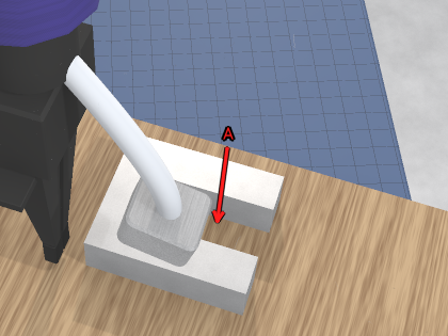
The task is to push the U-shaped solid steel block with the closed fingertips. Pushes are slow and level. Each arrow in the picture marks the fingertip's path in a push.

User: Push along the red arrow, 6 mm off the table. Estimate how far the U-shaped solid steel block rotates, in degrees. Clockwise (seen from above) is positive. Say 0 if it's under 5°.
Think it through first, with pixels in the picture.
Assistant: The push goes from (227, 148) to (217, 220).
In the picture, it goes mostly down.
The center of mass is at (177, 218). Projected to the push's height, it's at (177, 224).
The push's line passes right of the center of mass.
Pushing down, right of the center of mass, turns it clockwise.
Answer: 22
